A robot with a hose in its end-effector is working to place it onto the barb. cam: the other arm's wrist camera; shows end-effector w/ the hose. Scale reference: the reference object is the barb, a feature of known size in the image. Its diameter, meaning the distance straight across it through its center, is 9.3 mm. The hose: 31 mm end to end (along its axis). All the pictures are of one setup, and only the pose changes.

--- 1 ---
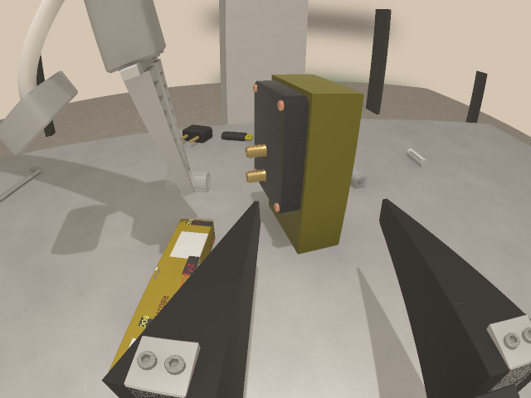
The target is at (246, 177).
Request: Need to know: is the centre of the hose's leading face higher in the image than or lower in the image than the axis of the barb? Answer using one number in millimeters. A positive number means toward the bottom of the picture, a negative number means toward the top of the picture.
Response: -0.6

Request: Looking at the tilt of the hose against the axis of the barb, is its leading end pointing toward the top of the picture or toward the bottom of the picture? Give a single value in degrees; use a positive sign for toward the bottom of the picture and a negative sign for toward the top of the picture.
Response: +10.0

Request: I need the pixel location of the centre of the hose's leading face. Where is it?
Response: (208, 182)

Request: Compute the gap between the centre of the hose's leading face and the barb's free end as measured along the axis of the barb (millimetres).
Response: 28.0 mm

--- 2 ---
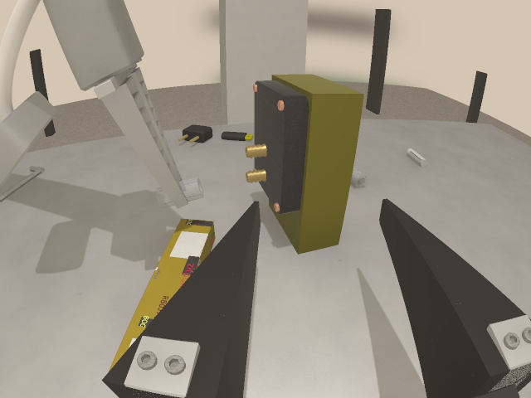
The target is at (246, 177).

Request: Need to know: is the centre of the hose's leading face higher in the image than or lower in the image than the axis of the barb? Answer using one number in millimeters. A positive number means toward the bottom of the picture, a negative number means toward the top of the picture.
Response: +2.3

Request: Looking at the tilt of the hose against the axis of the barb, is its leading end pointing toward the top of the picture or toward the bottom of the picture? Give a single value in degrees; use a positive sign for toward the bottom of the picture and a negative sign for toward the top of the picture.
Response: -6.2

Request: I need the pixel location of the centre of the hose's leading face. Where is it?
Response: (200, 187)

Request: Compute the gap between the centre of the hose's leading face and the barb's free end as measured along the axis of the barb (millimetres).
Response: 34.6 mm

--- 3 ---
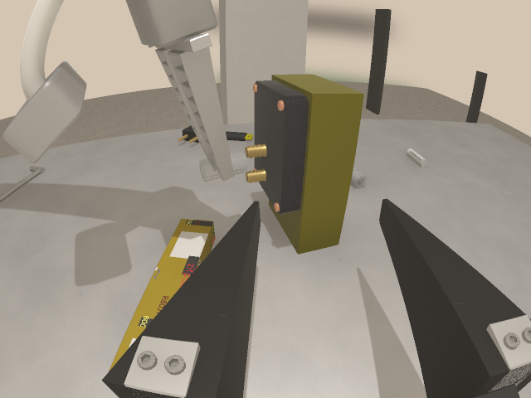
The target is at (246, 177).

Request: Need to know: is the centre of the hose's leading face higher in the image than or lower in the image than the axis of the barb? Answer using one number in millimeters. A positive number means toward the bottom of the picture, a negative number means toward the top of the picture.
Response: -11.2

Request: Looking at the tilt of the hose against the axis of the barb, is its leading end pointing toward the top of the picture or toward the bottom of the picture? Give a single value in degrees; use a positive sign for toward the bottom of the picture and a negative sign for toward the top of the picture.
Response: -4.5

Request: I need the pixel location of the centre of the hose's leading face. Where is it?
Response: (243, 162)

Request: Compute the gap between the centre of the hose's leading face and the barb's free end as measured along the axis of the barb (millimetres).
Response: 1.6 mm

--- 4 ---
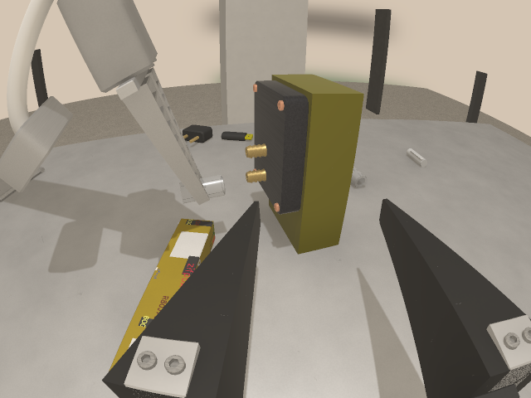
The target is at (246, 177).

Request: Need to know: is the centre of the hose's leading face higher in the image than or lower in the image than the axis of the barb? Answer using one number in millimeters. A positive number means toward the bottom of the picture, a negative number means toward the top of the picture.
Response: +3.1

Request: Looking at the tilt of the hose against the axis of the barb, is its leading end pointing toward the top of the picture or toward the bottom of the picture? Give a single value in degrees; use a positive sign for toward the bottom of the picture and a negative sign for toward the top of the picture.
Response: -2.5

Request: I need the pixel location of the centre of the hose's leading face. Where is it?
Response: (223, 185)

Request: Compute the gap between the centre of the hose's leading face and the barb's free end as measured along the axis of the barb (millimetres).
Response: 18.0 mm

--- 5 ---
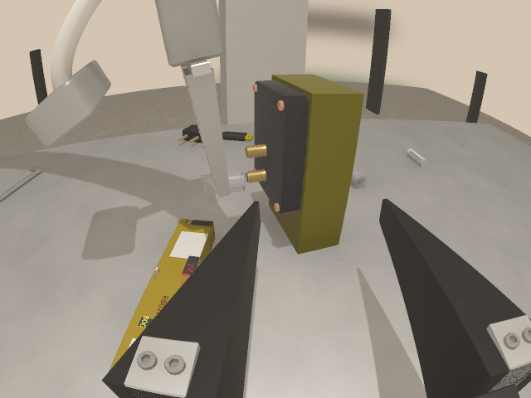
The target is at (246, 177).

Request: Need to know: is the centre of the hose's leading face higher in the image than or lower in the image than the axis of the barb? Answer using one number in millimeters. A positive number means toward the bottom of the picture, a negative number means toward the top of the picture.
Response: +2.2

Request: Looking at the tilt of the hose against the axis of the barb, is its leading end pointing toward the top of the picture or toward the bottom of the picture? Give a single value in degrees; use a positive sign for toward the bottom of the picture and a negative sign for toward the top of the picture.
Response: +1.8

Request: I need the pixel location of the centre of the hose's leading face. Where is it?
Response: (243, 180)

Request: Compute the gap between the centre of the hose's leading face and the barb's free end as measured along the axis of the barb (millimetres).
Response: 2.0 mm

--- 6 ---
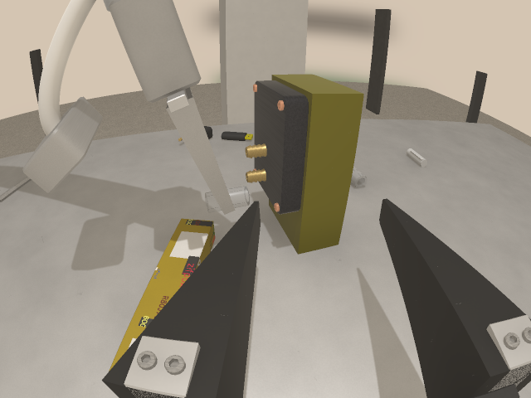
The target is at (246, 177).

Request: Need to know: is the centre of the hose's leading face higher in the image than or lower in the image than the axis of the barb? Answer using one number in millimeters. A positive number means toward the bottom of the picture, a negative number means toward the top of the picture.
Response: +13.4

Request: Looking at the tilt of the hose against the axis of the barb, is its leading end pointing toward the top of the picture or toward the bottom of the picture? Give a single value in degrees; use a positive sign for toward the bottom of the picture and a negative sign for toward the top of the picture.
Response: -1.4

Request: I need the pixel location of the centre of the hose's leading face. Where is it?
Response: (246, 195)

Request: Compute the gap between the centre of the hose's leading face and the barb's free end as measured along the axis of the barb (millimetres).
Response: 0.5 mm

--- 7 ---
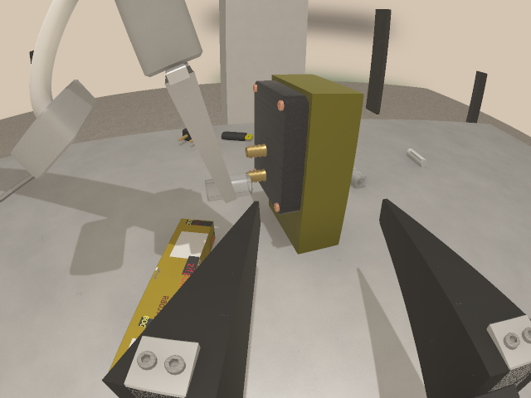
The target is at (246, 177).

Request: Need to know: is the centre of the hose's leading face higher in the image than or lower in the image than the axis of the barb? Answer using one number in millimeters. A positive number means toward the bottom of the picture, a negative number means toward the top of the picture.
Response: +5.3

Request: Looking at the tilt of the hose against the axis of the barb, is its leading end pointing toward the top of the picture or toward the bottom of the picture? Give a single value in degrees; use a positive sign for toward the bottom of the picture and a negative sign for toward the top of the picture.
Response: 0.0

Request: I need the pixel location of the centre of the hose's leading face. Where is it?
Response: (249, 184)

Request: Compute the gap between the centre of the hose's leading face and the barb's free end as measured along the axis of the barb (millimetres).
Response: 0.1 mm
